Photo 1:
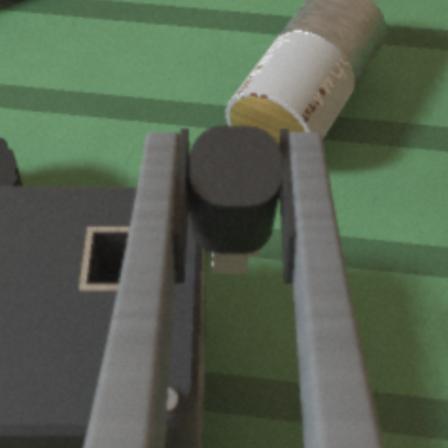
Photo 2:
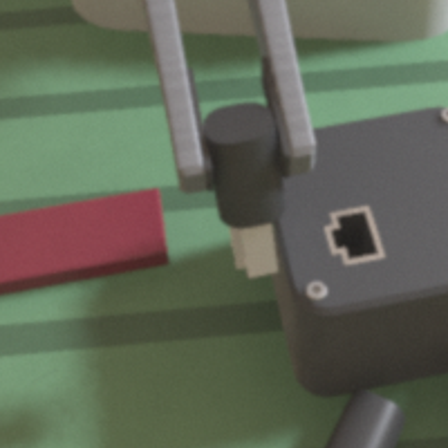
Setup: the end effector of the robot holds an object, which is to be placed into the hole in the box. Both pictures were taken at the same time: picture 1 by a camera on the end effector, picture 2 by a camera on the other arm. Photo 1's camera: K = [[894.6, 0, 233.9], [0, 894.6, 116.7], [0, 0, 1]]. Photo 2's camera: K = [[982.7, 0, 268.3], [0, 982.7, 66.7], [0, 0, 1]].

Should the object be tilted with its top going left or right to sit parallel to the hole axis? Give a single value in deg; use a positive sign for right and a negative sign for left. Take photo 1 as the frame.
1
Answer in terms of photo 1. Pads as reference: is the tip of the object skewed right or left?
left
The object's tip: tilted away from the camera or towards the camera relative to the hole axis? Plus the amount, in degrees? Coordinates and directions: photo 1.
away, 15 degrees
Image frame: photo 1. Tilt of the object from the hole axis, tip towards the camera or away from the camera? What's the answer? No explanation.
away
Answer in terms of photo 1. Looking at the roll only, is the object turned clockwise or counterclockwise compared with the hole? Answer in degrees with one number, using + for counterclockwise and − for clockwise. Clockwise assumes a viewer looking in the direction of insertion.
0
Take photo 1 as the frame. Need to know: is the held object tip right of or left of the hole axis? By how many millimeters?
right, 23.5 mm
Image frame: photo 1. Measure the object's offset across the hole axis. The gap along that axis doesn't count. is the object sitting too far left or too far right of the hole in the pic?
too far right
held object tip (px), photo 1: (229, 244)
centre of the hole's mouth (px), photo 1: (107, 257)
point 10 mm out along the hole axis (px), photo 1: (102, 227)
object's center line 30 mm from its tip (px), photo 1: (234, 184)
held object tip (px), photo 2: (259, 257)
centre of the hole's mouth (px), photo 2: (357, 234)
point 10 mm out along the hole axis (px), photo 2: (358, 210)
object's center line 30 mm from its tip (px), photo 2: (243, 153)
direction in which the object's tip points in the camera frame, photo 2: [0.11, 0.84, 0.54]
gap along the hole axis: 1.6 mm
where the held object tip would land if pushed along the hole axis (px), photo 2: (259, 261)
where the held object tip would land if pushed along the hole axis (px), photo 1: (229, 249)
